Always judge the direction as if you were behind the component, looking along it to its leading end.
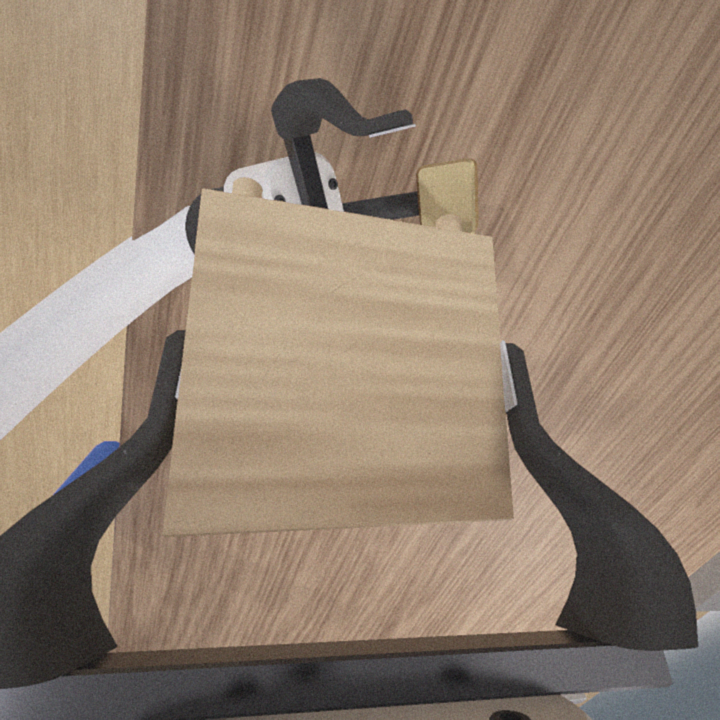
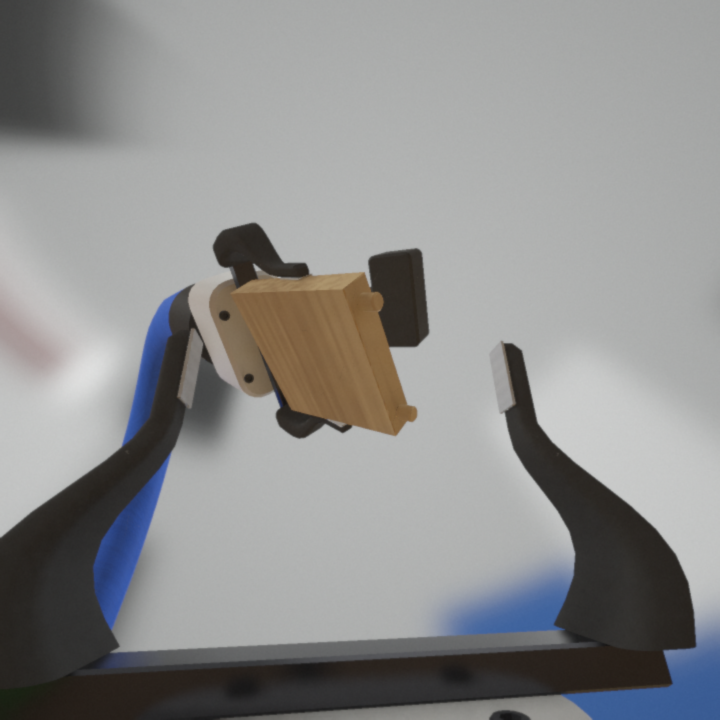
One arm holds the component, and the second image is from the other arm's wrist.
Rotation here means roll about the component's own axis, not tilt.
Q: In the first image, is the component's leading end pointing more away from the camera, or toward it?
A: away
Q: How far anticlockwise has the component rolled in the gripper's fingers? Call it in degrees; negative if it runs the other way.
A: -9
